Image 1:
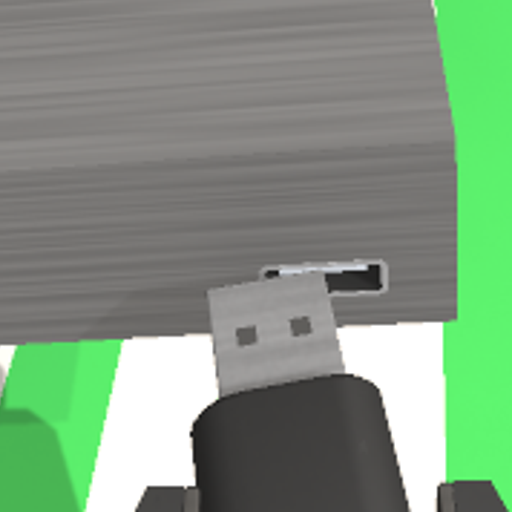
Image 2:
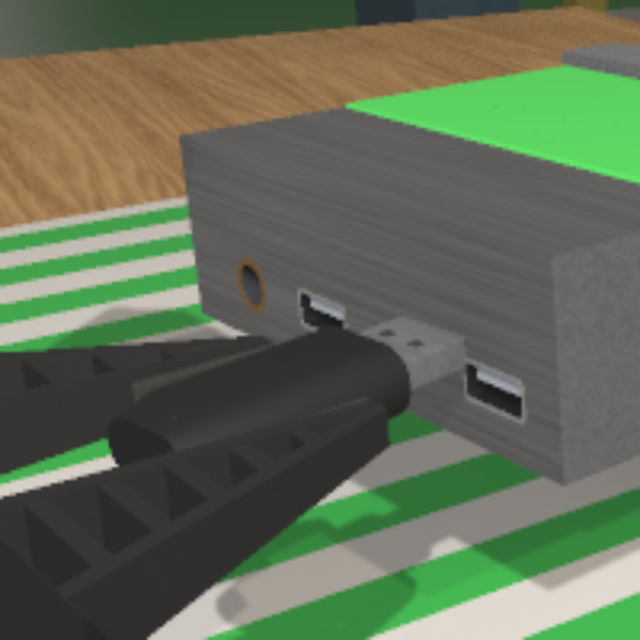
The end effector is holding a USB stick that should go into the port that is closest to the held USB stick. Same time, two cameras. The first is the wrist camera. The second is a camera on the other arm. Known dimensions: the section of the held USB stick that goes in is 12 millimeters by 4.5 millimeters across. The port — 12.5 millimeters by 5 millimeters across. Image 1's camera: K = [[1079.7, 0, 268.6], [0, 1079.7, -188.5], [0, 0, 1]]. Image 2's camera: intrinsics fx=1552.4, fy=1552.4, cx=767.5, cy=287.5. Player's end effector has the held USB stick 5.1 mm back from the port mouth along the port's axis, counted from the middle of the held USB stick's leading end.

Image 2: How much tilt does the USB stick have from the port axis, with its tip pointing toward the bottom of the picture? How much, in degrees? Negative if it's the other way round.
-4

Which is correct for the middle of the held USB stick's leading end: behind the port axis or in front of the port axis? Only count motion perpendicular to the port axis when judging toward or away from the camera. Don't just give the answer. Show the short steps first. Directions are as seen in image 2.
Image 2: tip at x=434, y=341, port at x=493, y=390
Image 1: tip at x=265, y=290, port at x=323, y=280
Let g be the gap along the axis, d the offset away from image 2's camera, and s the offset downward in image 2
s ≈ -8.7 mm
In image 2 it looks 5.4 mm out along the axis: 0.85 g + 0.53 d + 0.01 s = 5.4
In image 1 it looks -6.0 mm across the axis (right is positive): -0.89 d + 0.46 s = -6.0
Solving: g = 5.1 mm, d = 2.2 mm
Answer: behind

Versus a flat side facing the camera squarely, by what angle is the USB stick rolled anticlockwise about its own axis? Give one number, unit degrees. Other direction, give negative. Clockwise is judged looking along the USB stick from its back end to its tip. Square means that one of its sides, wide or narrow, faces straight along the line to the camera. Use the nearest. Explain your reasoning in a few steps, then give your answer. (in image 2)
Across its tip, its midline runs from x=433, y=326 to x=434, y=356
Square to the camera, that would run from x=427, y=326 to x=440, y=357
So it's rolled about 30° clockwise
Answer: -30

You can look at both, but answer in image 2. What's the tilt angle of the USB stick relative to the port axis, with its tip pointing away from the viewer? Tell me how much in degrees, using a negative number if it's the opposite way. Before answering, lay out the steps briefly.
Tip at x=434, y=341
30 mm back along its center line: x=249, y=415
If it were straight, that would be at x=225, y=404
The difference has a component of 15.6 px toward the viewer
At about 3.5 px/mm, that's 15.6 / 3.5 = 4.5 mm
Its back end leans asin(4.5 / 30) = 9° that way, so its tip points away from the viewer
Answer: 9

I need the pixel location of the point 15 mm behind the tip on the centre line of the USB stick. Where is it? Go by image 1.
x=291, y=442

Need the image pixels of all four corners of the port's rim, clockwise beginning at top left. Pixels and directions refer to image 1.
x=264, y=270, x=380, y=263, x=382, y=289, x=269, y=296

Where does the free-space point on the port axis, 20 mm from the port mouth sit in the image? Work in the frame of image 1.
x=332, y=478

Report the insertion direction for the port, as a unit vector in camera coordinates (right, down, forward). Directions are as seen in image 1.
[0.00, -0.57, 0.82]

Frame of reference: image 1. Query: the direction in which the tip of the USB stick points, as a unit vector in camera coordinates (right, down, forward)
[-0.16, -0.55, 0.82]

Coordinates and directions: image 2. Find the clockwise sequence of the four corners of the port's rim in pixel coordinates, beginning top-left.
x=465, y=361, x=520, y=385, x=522, y=419, x=467, y=395

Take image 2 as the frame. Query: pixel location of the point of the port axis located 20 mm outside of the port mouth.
x=364, y=433

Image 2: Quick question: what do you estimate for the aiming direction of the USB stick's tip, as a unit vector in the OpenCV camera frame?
[0.57, -0.27, 0.78]

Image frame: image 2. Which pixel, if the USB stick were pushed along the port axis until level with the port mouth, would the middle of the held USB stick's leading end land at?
x=465, y=332

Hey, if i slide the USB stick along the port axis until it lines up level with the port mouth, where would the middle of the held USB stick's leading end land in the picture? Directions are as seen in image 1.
x=265, y=245

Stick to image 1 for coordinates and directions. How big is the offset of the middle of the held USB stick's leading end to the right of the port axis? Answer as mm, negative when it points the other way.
-6.2
